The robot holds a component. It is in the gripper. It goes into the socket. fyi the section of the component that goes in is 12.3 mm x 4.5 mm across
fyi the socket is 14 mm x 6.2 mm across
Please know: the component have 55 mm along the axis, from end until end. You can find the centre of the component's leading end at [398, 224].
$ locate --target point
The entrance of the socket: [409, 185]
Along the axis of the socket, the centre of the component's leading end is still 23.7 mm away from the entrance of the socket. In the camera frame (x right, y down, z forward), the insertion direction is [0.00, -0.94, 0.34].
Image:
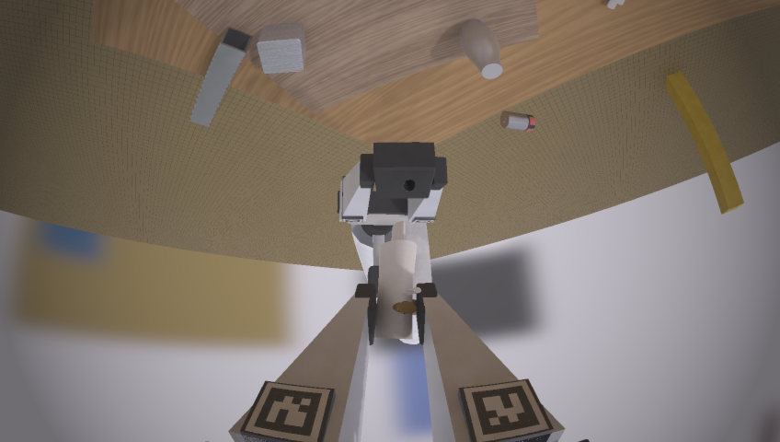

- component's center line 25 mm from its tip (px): [396, 274]
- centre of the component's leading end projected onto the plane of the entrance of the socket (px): [398, 182]
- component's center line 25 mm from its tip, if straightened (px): [399, 274]
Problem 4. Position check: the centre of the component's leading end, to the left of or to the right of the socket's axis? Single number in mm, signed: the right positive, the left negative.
-6
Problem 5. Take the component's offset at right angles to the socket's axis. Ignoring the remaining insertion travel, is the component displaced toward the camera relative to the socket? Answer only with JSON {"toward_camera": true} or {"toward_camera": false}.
{"toward_camera": true}
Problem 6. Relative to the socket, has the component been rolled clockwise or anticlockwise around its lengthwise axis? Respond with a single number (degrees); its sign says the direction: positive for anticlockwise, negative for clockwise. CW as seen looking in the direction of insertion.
-25
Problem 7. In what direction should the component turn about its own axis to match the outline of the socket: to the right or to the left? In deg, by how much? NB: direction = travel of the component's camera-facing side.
left, 25°
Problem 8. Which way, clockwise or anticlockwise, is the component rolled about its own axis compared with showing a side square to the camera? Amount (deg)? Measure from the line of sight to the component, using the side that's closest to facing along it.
clockwise, 25°
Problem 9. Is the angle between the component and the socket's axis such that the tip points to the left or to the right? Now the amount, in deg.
right, 4°
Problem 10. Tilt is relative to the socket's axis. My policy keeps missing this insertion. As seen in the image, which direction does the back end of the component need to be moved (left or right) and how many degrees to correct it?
Right, 4 degrees
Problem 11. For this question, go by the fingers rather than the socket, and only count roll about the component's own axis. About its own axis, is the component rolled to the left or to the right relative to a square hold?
right
